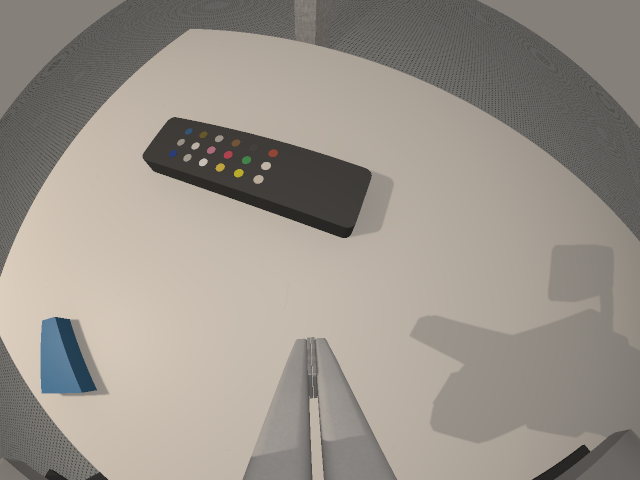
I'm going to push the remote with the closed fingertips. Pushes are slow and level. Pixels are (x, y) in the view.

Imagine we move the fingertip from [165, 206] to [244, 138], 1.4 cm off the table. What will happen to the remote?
It slides, and turns clockwise by about 25° (seen from above).
